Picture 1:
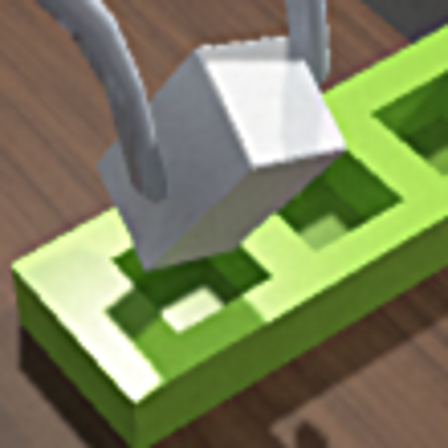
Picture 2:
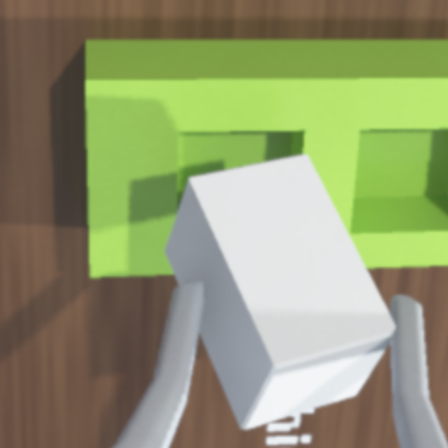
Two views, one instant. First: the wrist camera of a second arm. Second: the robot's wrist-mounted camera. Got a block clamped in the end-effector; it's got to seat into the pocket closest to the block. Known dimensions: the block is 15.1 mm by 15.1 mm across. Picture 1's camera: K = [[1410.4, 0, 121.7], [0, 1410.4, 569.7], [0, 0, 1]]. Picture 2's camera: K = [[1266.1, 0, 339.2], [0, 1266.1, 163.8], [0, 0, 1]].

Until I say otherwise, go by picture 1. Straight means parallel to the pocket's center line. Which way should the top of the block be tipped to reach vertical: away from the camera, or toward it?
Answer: away
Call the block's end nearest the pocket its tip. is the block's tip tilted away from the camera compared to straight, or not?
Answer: yes
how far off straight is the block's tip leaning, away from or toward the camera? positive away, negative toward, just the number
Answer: +10°
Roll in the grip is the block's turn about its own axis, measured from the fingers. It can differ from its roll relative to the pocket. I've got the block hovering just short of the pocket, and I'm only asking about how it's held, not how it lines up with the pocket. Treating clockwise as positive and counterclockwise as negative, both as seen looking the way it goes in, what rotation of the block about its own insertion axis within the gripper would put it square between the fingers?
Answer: -15°
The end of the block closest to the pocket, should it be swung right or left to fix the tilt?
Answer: It should be swung right.
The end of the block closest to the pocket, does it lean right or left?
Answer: It leans left.
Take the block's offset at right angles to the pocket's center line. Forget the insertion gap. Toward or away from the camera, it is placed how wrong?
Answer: Too far away from the camera
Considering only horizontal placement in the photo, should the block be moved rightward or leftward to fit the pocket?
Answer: It should be moved rightward.
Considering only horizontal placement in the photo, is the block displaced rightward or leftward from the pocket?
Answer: It's displaced leftward.
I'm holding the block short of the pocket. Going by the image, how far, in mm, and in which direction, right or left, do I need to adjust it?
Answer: 4 mm, right
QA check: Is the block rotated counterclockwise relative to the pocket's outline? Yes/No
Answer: No
